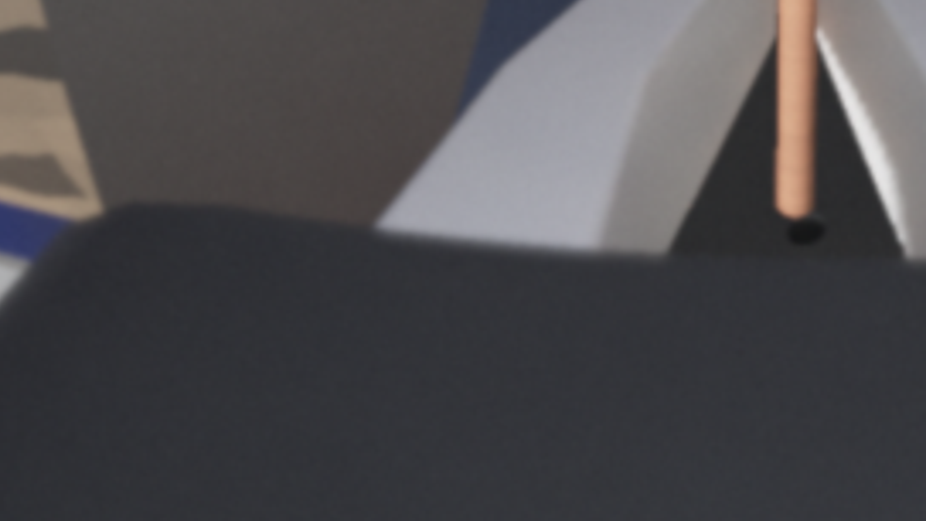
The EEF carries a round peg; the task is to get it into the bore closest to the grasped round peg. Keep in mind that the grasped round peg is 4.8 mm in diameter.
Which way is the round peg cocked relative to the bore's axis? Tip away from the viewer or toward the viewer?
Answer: Toward

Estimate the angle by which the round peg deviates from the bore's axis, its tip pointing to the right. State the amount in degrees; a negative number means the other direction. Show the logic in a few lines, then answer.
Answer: Tip at (795, 208)
30 mm back along its center line: (798, 19)
If it were straight, that would be at (729, 59)
The difference has a component of 80.4 px to the right
At about 8.06 px/mm, that's 80.4 / 8.06 = 10.0 mm
Its tail end leans asin(10.0 / 30) = 19° that way, so its tip points to the left
=> -19
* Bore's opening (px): (806, 229)
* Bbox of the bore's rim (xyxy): [788, 214, 825, 244]
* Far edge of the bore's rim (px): (801, 216)
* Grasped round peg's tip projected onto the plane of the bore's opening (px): (806, 232)
